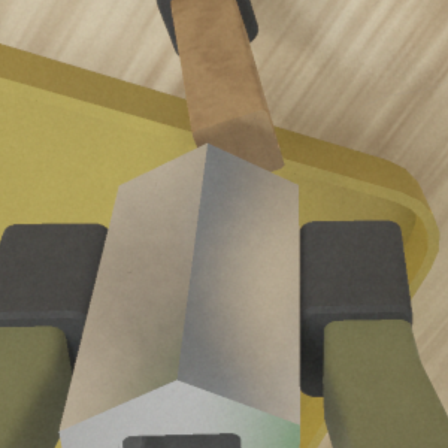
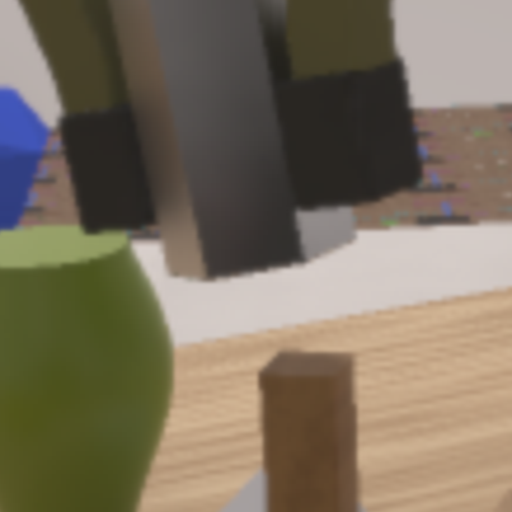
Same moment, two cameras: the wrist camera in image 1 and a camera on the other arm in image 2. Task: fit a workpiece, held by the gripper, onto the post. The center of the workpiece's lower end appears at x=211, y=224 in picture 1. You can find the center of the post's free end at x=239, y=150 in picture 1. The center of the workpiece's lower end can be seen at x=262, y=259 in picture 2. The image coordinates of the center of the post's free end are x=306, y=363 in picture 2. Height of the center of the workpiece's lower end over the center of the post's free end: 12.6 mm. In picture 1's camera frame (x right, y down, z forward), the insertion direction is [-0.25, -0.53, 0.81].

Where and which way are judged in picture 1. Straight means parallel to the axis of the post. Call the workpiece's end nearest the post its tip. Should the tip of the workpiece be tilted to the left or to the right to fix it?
The tip should be tilted to the left.
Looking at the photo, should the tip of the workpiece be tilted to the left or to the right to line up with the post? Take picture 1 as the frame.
To the left.
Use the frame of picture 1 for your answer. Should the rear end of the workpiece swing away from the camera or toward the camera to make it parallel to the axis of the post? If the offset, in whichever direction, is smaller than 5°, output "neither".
neither
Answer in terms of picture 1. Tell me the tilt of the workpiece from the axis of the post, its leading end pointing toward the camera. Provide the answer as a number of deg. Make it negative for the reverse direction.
-1
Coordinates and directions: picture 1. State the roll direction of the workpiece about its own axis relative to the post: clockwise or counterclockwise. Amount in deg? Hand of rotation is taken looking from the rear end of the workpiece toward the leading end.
Clockwise, 15°
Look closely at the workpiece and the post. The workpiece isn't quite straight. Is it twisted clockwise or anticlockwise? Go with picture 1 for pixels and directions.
clockwise
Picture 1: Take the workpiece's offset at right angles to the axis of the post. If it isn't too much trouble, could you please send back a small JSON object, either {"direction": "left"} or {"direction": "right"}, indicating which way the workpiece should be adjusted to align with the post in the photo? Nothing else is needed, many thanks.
{"direction": "right"}
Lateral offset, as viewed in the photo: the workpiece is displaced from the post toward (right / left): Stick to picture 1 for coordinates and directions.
Left
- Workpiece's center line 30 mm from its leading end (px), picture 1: x=189, y=432
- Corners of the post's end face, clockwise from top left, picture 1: x=190, y=132, x=265, y=108, x=285, y=167, x=214, y=190
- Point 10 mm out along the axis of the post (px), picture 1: x=250, y=197
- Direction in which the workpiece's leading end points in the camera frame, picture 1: [-0.08, -0.54, 0.84]
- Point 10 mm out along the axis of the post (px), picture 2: x=303, y=281
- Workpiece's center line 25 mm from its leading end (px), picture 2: x=219, y=43
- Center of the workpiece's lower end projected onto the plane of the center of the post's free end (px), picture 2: x=267, y=361
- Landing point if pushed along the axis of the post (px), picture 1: x=201, y=162
